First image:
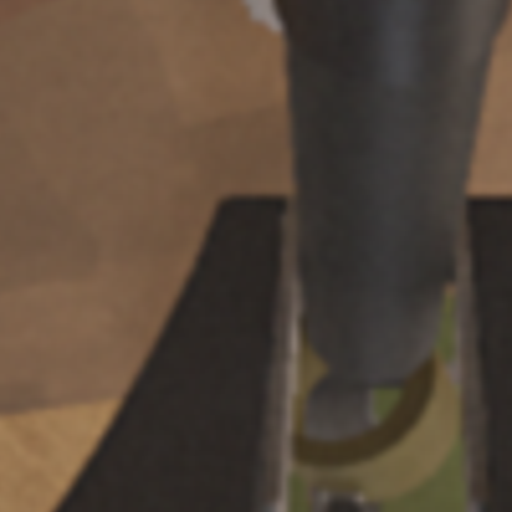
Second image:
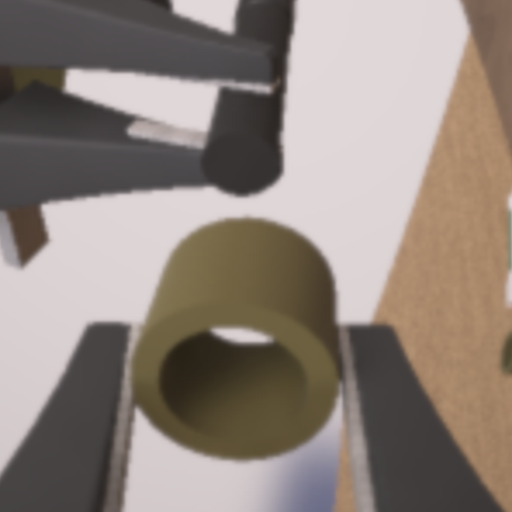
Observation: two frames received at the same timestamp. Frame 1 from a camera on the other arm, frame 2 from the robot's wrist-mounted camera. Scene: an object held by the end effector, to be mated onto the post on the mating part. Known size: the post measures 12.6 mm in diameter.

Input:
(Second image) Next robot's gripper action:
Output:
Tilt the object's rear end 12° farther from the camera, pivoting on its leading end. Move the object 3.9 mm left and 3.4 mm closer to the camera. Then guide it straight on.
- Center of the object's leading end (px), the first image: (332, 370)
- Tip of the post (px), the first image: (372, 321)
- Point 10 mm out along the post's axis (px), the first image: (370, 354)
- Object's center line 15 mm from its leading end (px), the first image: (357, 403)
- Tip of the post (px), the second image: (240, 165)
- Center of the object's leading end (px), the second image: (248, 293)
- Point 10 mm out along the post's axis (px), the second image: (233, 202)
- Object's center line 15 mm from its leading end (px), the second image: (237, 357)
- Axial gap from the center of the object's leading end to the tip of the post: 25.4 mm
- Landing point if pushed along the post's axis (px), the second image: (261, 185)
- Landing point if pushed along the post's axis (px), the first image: (329, 290)

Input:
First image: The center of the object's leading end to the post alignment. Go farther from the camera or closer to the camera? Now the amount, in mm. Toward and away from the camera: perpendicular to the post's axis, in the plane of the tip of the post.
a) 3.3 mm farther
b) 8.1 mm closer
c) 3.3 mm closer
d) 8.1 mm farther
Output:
c

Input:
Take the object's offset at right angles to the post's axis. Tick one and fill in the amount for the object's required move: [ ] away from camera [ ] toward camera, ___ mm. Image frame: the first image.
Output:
Toward camera, 3.3 mm
